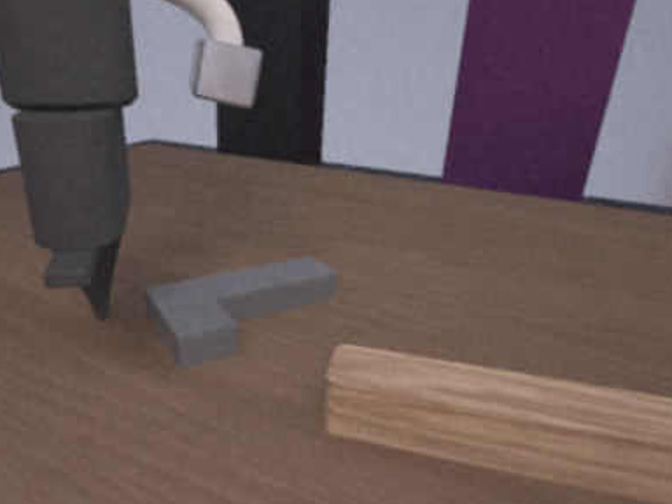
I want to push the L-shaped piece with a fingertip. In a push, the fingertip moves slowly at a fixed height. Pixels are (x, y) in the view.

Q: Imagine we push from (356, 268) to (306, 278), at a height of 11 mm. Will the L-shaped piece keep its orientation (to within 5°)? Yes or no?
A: Yes
